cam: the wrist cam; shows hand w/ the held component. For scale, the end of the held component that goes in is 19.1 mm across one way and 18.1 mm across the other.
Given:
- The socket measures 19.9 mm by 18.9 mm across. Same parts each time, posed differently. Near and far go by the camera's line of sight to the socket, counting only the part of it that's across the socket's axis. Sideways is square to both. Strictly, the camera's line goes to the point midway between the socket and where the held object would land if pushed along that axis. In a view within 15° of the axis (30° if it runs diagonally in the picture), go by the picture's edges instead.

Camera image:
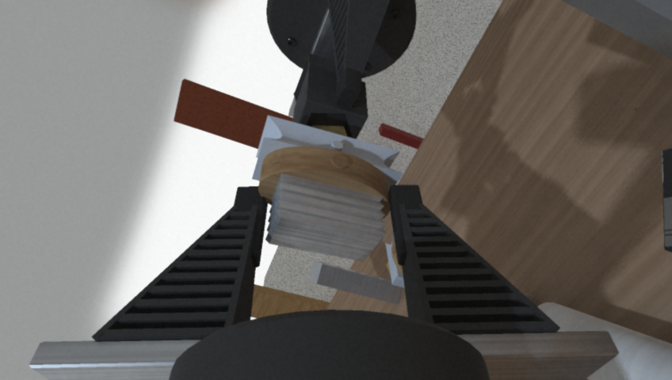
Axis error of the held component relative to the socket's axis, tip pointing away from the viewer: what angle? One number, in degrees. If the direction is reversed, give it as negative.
0
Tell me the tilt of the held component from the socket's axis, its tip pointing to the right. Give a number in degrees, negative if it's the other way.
0
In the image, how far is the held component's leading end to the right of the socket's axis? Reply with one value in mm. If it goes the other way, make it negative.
0.1
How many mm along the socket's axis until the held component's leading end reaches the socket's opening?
5.7 mm

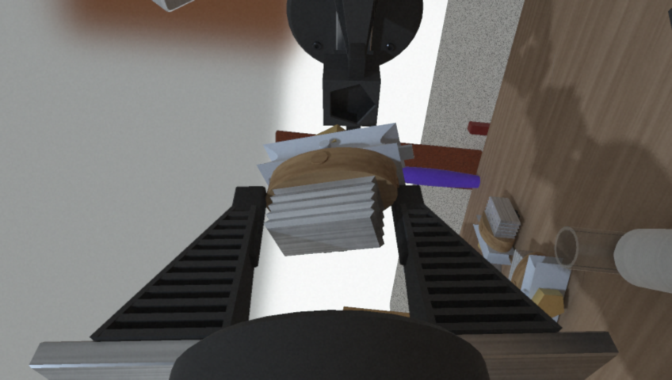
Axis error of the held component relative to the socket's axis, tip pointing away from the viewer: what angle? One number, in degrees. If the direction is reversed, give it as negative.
0
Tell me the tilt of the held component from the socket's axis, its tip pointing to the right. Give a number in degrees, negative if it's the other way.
4
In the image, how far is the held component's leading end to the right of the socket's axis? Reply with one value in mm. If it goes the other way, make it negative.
-5.8
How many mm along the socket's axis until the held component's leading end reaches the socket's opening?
26.8 mm

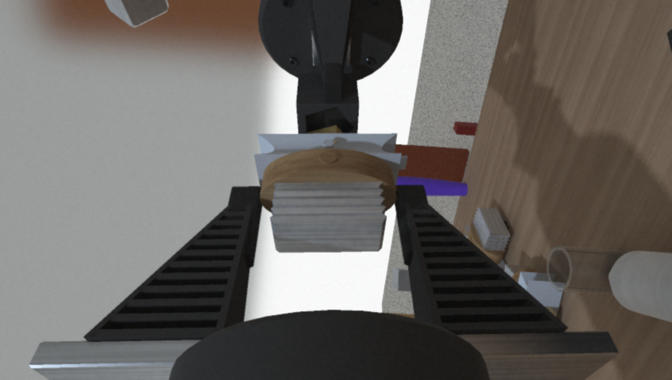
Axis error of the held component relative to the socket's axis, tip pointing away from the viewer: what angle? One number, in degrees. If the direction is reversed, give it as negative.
0
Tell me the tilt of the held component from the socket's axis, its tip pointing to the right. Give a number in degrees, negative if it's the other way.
0
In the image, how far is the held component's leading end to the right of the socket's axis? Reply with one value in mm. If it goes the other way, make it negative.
0.0
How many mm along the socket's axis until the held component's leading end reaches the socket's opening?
9.6 mm

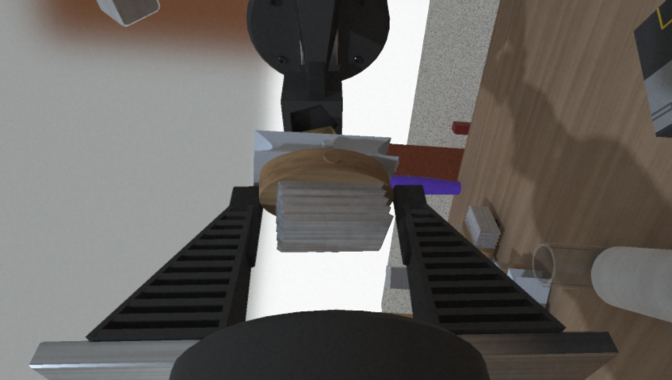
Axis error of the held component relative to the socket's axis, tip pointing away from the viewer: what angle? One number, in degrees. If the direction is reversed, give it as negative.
1
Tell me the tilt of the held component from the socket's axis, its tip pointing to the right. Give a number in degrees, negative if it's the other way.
-7
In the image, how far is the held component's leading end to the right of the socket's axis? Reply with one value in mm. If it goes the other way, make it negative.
2.9
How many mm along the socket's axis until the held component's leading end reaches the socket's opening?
12.6 mm

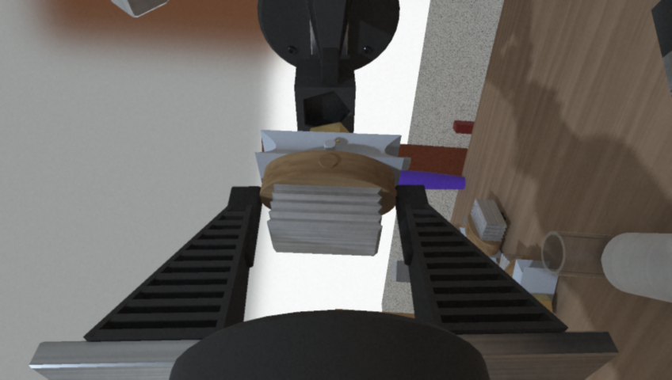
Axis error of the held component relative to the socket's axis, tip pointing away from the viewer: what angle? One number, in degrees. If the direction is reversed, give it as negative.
-6
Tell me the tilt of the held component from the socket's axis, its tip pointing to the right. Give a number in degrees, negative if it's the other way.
4
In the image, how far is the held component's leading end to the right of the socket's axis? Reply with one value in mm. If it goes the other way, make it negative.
2.5
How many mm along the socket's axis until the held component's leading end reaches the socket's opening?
17.6 mm

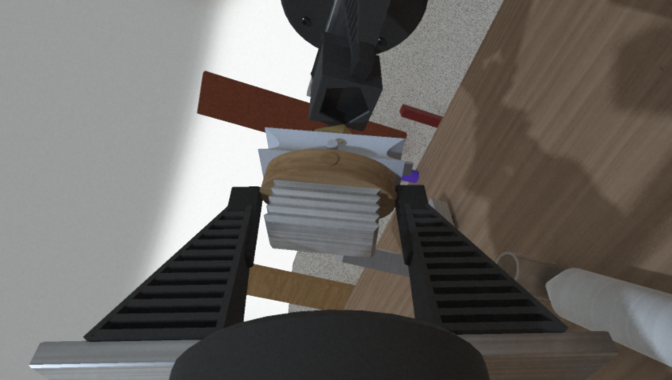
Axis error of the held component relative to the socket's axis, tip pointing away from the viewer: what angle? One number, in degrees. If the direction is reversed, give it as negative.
3
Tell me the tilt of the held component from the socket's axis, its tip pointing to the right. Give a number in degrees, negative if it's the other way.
6
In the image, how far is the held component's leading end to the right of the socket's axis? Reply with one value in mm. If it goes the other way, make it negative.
-3.3
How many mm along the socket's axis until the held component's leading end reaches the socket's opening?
16.8 mm

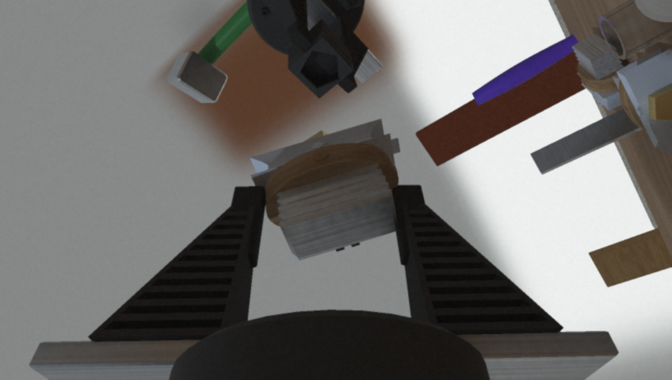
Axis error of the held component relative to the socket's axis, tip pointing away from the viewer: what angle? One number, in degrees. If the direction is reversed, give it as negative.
5
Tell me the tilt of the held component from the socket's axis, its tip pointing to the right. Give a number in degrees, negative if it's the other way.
-6
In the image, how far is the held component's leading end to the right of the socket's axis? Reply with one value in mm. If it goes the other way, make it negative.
-3.7
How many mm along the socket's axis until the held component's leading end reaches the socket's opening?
65.0 mm

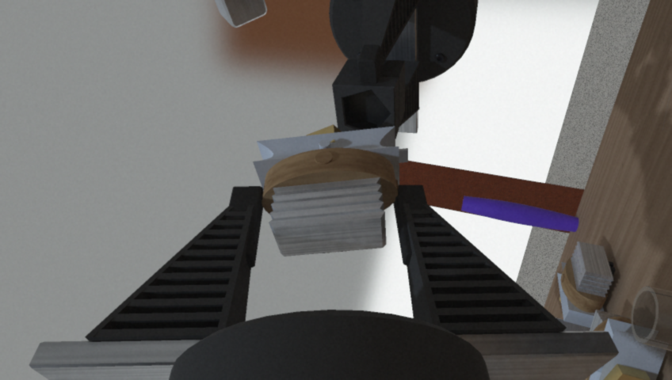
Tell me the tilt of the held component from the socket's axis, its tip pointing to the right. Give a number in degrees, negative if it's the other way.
-18
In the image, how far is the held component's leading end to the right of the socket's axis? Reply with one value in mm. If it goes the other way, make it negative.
-7.4
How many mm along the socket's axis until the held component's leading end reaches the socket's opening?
14.7 mm
